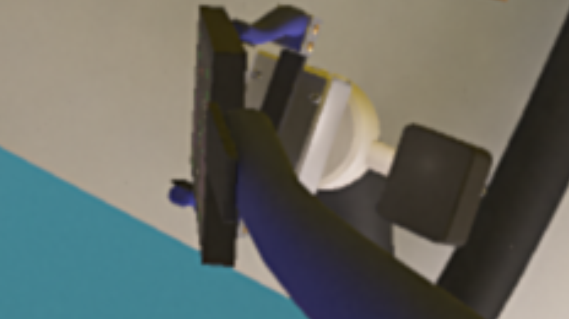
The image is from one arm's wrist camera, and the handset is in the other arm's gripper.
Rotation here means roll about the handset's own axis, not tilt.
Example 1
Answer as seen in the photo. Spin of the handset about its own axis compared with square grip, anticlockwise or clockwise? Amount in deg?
Anticlockwise, 17°
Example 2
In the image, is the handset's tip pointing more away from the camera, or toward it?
Toward
